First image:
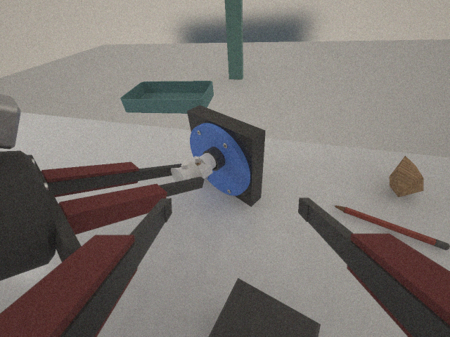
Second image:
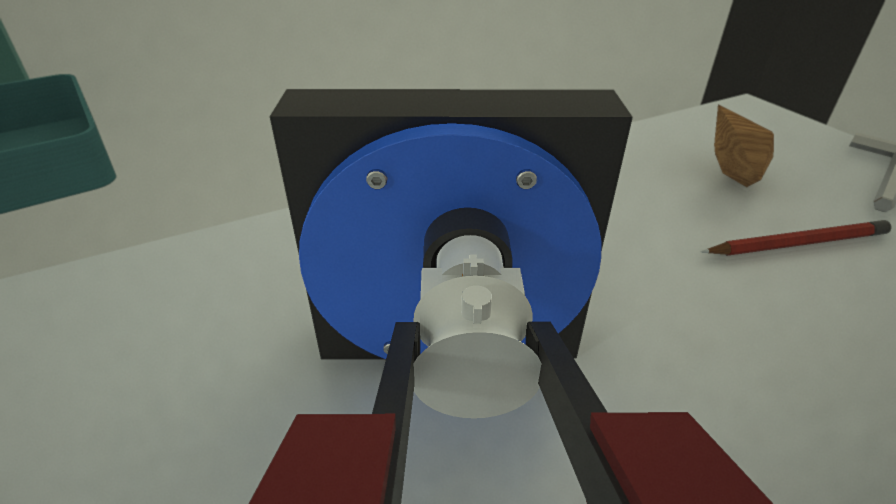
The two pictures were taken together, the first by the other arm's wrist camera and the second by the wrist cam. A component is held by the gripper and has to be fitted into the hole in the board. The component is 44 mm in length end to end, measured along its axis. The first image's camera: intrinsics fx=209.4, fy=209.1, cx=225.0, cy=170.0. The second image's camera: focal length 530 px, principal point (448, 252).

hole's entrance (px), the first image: (210, 161)
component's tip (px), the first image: (210, 160)
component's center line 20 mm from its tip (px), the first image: (197, 168)
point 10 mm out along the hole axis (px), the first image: (204, 165)
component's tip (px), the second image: (469, 260)
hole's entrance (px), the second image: (467, 265)
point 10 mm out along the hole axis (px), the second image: (469, 287)
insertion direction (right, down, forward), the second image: [-0.01, -0.61, 0.79]
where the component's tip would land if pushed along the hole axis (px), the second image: (469, 260)
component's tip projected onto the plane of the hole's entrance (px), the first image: (210, 159)
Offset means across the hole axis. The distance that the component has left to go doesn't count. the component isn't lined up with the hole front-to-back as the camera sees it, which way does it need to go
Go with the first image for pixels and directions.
back, away from the camera
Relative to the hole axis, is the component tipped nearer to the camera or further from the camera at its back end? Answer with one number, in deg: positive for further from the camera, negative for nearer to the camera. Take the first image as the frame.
0
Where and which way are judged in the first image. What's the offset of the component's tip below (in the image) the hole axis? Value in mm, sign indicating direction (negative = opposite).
-1.2
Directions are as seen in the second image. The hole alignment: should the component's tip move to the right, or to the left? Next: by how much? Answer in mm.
0.5 mm left
